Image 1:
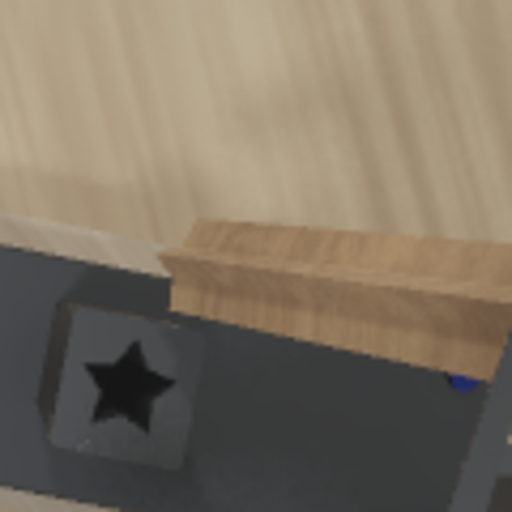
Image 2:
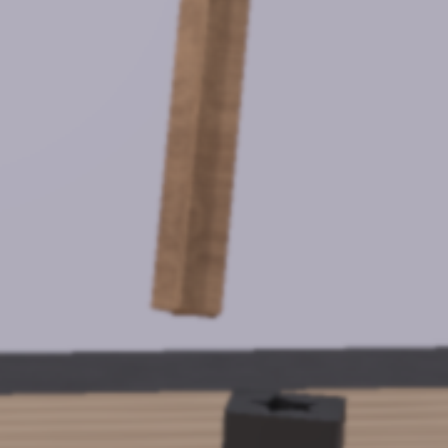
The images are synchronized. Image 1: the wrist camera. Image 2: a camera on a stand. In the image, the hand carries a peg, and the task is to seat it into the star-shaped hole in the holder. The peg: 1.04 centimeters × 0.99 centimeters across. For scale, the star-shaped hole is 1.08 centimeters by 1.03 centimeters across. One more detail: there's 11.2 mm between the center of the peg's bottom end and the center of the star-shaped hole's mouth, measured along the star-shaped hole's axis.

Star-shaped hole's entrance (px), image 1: (128, 388)
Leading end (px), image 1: (196, 268)
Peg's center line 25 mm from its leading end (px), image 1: (318, 287)
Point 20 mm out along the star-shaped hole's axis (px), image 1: (147, 404)
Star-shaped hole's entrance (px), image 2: (285, 404)
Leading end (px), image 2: (188, 313)
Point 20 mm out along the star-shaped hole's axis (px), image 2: (293, 264)
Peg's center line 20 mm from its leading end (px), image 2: (201, 175)
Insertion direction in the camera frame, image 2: [-0.04, 0.99, 0.09]
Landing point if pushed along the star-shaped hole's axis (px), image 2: (184, 389)
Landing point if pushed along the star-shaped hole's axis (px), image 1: (182, 268)

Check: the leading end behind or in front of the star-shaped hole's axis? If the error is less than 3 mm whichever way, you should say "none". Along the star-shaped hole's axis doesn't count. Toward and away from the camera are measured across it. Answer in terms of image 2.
Behind

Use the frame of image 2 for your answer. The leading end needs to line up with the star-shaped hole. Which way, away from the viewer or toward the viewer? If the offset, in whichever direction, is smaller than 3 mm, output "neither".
Toward

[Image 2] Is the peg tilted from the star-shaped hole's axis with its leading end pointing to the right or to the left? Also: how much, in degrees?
2° left

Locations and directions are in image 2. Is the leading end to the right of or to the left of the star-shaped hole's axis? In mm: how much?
14 mm left

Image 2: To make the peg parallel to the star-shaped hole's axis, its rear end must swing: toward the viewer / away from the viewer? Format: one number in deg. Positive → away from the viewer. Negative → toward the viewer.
-19

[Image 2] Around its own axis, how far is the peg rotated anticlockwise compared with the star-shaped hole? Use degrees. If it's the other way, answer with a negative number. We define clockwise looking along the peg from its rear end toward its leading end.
11

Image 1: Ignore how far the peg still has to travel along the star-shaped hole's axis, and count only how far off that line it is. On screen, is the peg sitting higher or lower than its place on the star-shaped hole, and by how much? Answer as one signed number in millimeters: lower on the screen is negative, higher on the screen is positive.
+14 mm

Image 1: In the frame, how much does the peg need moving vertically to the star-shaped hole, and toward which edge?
14 mm, toward the bottom edge

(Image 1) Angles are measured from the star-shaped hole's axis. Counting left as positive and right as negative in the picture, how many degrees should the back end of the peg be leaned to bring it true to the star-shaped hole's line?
18°
